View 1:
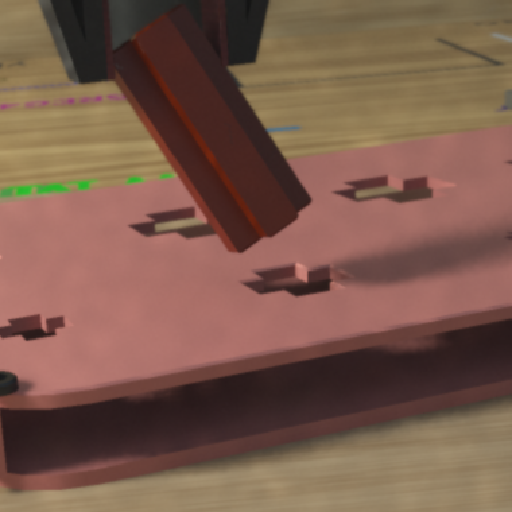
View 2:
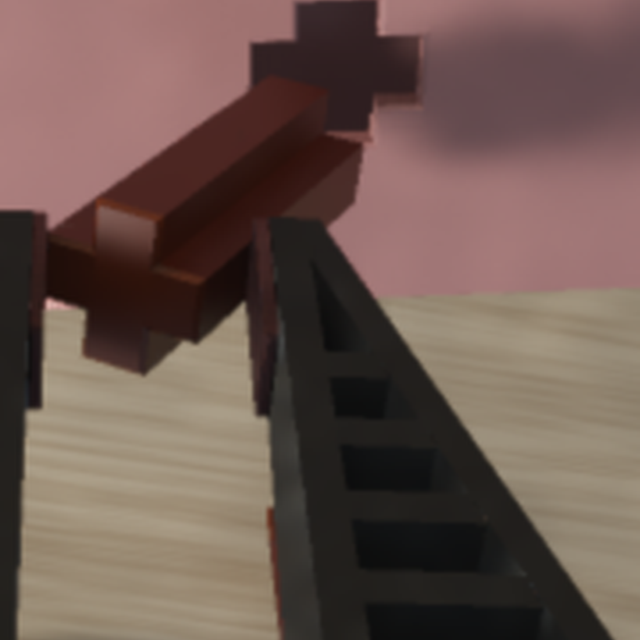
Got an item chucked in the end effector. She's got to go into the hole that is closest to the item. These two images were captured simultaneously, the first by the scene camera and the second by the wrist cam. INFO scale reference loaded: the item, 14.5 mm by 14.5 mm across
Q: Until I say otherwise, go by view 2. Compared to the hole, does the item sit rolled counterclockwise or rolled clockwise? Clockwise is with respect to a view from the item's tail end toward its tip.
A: Clockwise
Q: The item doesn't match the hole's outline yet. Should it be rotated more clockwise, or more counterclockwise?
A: It should be rotated more counterclockwise.
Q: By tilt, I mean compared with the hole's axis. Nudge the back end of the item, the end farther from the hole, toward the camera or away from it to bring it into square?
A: Away from it
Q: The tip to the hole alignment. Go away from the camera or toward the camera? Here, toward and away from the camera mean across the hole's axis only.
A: Toward
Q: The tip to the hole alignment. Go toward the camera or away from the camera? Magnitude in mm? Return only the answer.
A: Toward, 1 mm
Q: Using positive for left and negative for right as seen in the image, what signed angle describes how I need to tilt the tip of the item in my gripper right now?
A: 23°
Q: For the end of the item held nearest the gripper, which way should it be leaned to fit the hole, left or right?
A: right
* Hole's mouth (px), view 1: [296, 278]
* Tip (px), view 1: [271, 228]
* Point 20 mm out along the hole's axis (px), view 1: [292, 159]
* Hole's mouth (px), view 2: [336, 75]
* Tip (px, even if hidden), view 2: [290, 153]
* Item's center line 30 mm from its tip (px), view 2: [157, 259]
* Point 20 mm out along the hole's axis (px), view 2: [354, 197]
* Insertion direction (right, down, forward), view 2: [0.03, -0.70, 0.71]
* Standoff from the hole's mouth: 10 mm
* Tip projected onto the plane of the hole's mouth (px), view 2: [284, 95]
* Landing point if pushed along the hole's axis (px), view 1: [273, 287]
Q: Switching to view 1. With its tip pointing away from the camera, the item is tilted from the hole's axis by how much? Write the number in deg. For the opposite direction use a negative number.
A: -3
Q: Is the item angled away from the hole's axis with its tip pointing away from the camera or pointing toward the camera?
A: Toward
